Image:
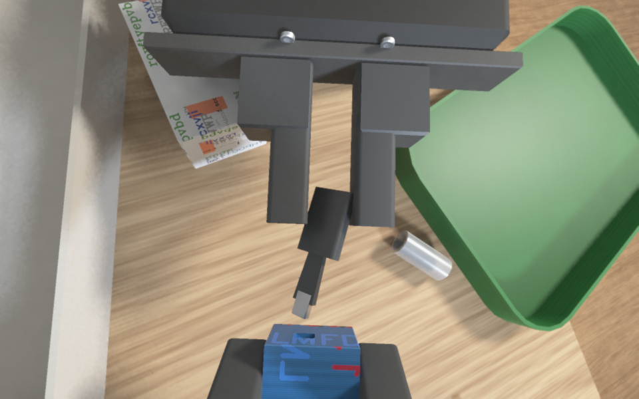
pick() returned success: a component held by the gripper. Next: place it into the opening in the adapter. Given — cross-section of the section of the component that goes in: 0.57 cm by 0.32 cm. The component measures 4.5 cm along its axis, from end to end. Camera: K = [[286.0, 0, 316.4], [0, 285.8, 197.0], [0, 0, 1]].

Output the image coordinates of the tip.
[299, 315]

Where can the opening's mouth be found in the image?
[304, 335]

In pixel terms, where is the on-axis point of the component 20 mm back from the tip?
[316, 258]

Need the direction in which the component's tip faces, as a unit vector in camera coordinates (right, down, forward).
[-0.28, 0.95, -0.16]

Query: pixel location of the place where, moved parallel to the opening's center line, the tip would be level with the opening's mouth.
[299, 326]

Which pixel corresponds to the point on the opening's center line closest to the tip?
[305, 324]

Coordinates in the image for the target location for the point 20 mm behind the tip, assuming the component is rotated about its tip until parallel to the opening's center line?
[302, 256]

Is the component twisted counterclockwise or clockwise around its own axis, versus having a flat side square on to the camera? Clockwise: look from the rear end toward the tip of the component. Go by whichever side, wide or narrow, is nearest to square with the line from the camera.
Clockwise

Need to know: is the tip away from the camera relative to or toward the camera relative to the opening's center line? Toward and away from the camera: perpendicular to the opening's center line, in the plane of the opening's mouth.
Away

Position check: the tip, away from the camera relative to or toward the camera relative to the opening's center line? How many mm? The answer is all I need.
7.9 mm away

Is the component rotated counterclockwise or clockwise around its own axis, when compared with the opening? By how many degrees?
Unclear from this view: somewhere between 38° clockwise and 10° clockwise. A closer look or another angle would help.

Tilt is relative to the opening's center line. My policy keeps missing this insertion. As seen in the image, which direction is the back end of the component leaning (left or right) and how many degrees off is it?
Right, 14 degrees

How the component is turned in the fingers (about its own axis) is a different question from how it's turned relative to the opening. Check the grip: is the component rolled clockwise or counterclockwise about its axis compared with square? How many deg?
Hard to tell from this view: probably between 39° clockwise and 10° clockwise. I'd look again from closer, or from another side.

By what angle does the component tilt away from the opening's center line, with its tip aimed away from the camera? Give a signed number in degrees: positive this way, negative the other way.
-4

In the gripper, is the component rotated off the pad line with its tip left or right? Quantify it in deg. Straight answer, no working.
14° left
